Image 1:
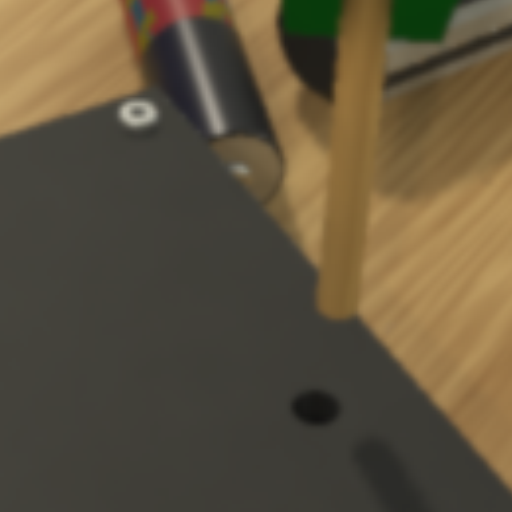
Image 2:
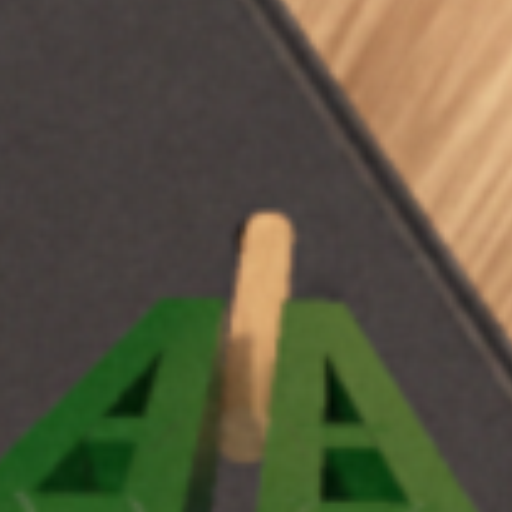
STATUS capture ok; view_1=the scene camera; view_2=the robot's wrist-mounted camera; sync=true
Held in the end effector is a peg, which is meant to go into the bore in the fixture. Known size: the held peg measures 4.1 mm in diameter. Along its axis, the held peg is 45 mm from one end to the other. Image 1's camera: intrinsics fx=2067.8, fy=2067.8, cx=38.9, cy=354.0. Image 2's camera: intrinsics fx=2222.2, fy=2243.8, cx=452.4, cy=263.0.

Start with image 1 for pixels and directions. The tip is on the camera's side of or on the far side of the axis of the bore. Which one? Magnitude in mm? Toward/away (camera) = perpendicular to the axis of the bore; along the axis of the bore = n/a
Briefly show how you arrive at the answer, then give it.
Image 1: tip at (337,304), bore at (316,407)
Image 2: tip at (268,235), bore at (260,241)
Let g be the gap along the axis, d the offset away from image 1's camera, and s the offset to the right in image 1
s ≈ 1.2 mm
In image 1 it looks 10.3 mm out along the axis: 0.7 g + 0.72 d = 10.3
In image 2 it looks -0.6 mm out along the axis: 0.31 g - 0.94 d - 0.11 s = -0.6
Solving: g = 10.6 mm, d = 4.0 mm
So: 4.0 mm to the far side
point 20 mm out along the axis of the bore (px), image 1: (329,259)
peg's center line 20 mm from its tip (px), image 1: (353,144)
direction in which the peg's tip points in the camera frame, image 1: [0.03, 0.71, 0.70]
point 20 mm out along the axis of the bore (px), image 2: (250,313)
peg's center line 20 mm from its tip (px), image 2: (259,311)
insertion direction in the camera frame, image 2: [-0.04, -0.32, 0.95]
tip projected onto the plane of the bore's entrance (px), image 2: (273,200)
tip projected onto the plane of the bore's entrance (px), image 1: (330,380)

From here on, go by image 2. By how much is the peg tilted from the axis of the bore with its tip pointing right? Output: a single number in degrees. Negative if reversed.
0

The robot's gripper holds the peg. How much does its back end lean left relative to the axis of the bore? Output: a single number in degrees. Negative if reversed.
0
